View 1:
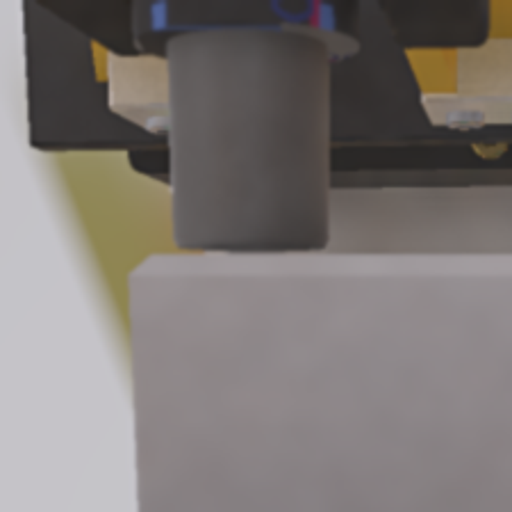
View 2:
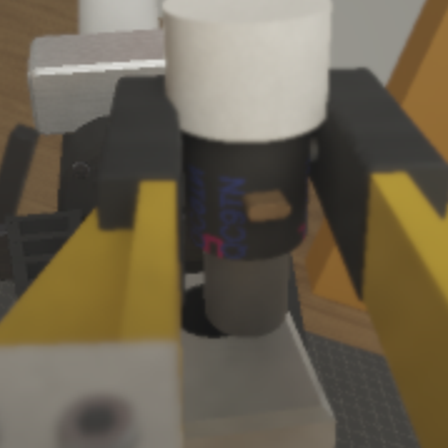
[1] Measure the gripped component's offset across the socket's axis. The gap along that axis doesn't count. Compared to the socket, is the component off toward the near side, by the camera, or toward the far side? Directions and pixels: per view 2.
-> Toward the near side, 2 mm.
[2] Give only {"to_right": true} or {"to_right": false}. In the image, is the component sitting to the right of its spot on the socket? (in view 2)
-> {"to_right": true}
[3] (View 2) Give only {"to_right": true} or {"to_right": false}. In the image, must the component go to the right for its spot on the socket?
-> {"to_right": false}
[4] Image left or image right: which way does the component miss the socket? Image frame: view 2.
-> Image right
